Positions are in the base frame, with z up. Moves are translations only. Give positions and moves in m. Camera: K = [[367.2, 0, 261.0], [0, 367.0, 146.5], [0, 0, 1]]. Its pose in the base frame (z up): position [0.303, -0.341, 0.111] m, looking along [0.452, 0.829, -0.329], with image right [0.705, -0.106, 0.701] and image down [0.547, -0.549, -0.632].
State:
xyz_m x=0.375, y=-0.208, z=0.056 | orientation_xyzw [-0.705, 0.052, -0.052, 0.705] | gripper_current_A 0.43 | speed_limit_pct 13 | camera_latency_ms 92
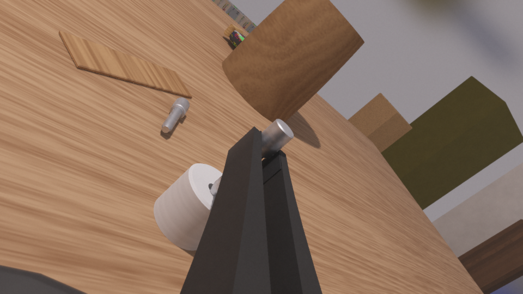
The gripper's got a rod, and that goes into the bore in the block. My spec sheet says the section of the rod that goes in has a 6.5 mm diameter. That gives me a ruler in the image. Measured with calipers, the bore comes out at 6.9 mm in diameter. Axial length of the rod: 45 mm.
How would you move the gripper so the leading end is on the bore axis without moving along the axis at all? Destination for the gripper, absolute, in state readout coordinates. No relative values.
x=0.375, y=-0.205, z=0.056
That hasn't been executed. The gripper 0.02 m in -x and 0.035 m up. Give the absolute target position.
x=0.355, y=-0.208, z=0.091
